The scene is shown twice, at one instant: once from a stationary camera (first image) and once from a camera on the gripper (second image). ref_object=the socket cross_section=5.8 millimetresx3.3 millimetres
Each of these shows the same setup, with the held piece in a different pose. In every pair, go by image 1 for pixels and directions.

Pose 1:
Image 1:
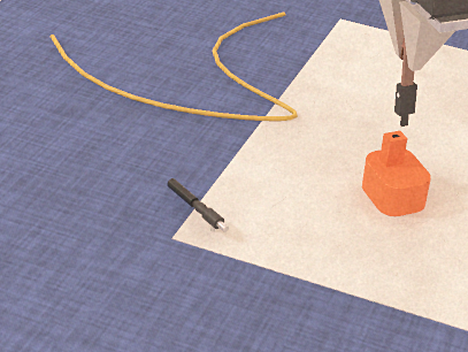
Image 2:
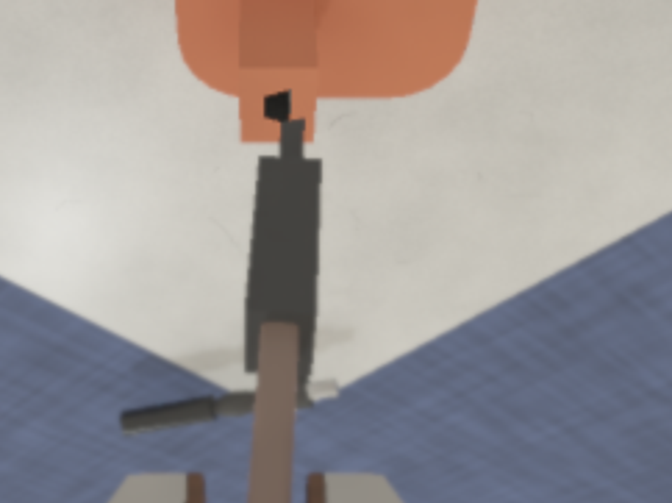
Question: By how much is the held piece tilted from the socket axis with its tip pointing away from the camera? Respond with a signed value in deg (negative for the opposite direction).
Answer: -2

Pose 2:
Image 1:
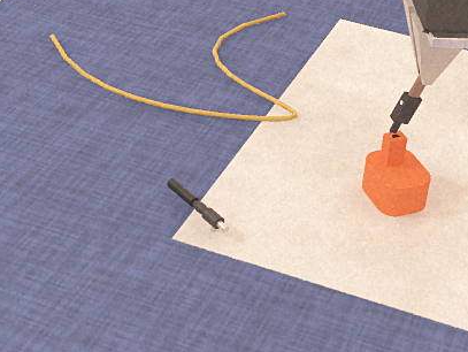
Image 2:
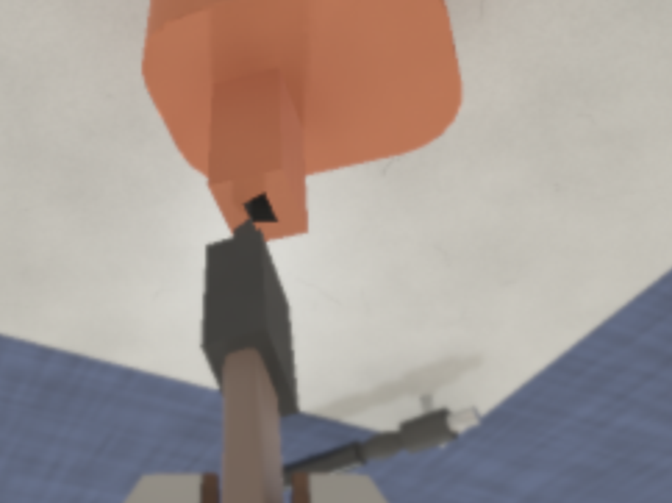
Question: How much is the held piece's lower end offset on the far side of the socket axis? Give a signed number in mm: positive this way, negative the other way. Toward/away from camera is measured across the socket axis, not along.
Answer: 0.8
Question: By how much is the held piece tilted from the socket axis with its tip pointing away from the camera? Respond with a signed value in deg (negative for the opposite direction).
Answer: -4

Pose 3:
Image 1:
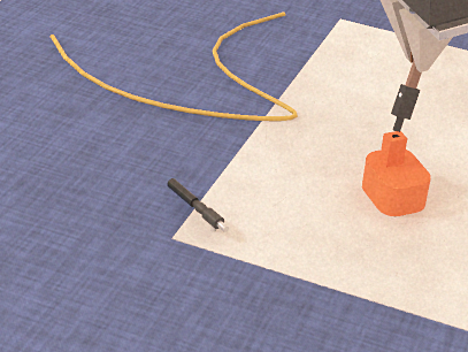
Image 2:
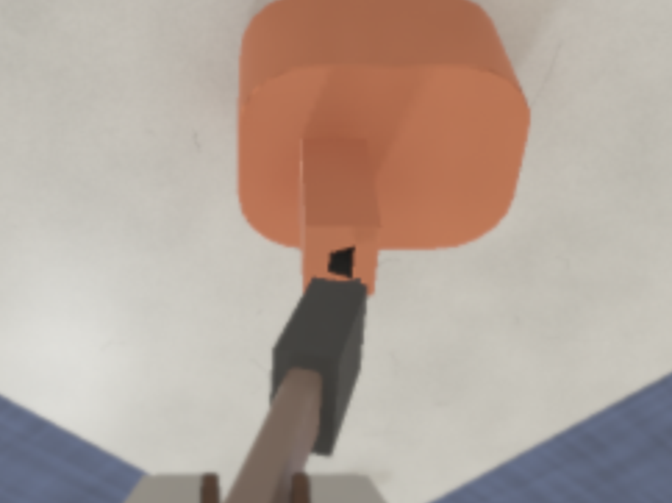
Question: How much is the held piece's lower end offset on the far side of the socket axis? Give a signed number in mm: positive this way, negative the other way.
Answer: -1.3
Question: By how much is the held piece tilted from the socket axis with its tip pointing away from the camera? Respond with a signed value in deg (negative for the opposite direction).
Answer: -24

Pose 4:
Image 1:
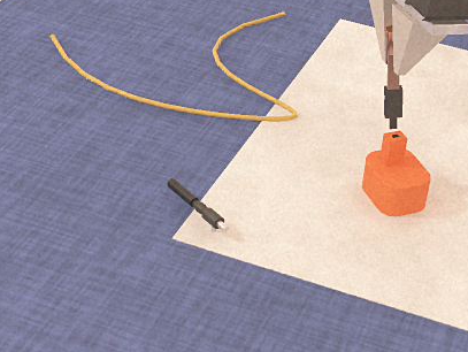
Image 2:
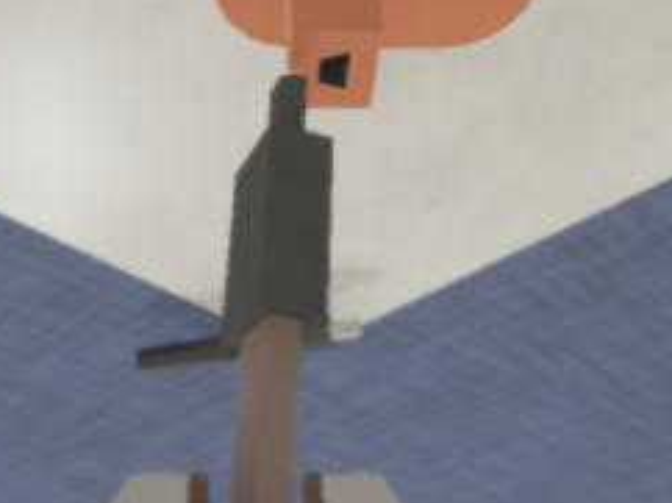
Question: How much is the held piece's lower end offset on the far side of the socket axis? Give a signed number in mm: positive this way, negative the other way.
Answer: 4.5
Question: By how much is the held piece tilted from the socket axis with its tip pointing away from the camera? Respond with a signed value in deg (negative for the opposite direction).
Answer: 0

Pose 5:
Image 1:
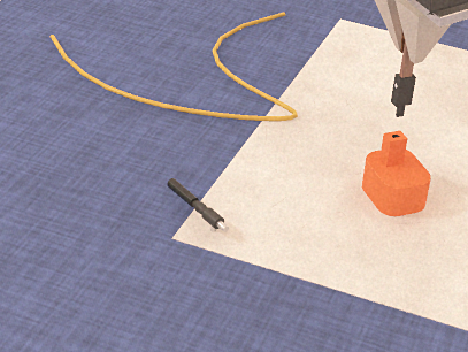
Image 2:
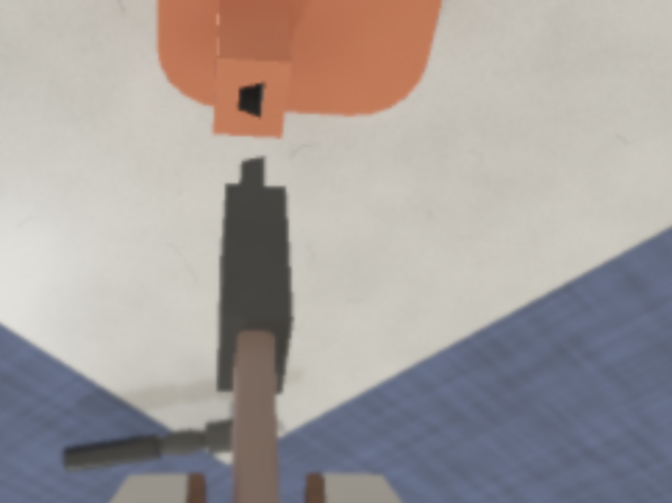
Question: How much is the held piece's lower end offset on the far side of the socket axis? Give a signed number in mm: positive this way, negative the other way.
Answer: -0.1
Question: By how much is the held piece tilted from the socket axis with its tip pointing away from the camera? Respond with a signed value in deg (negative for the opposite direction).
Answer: 0

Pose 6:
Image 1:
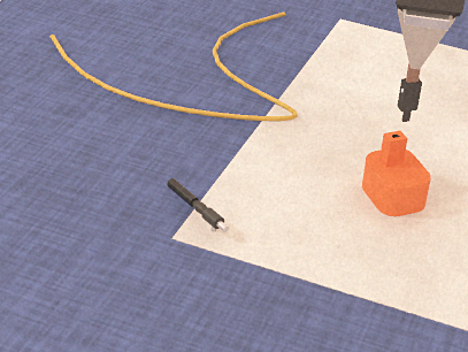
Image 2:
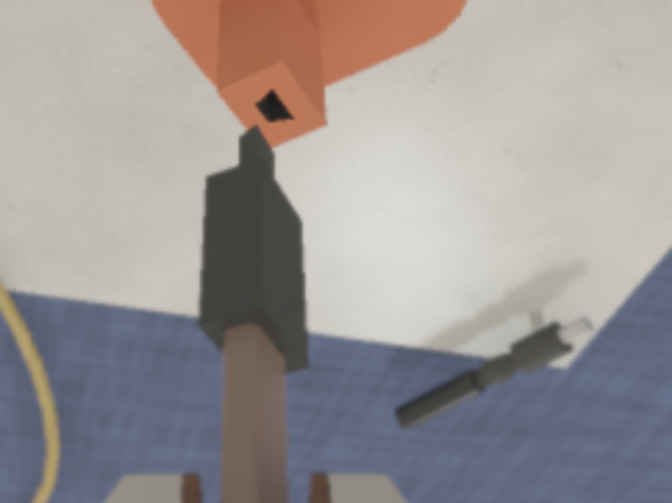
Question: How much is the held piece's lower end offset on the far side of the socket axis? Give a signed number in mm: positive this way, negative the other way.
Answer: 2.4
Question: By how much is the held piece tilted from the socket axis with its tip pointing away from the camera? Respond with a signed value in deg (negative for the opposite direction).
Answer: 0
